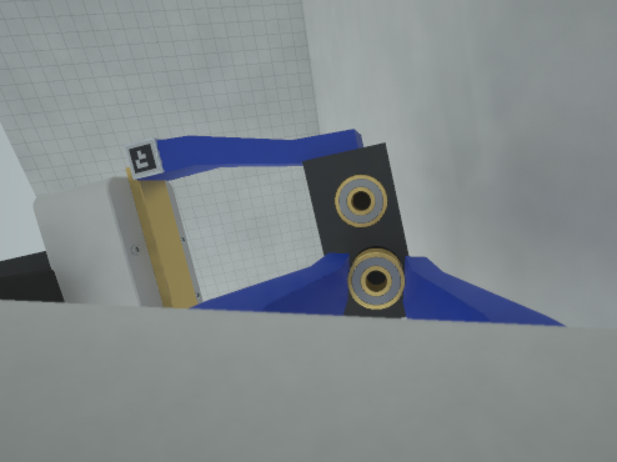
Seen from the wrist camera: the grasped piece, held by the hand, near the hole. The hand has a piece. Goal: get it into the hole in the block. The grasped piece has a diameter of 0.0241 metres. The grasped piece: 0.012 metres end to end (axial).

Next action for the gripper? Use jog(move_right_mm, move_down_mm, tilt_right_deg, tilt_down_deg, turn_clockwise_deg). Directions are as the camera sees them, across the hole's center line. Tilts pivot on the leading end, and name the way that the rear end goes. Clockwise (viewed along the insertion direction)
jog(0.0, 0.0, 0, 0, 0)
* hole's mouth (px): [376, 272]
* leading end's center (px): [376, 274]
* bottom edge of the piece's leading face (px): [376, 301]
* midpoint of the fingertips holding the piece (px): [376, 278]
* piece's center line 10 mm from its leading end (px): [376, 280]
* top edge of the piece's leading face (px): [376, 248]
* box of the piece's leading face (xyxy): [349, 248, 403, 301]
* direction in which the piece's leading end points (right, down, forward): [0.04, -0.10, 0.99]
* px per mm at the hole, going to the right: 2.2
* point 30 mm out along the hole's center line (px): [375, 288]
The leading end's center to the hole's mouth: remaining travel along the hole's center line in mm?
Hard to tell from nearly end-on: about 0 to 17 mm. A look from the side would settle it.
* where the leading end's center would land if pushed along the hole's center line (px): [376, 272]
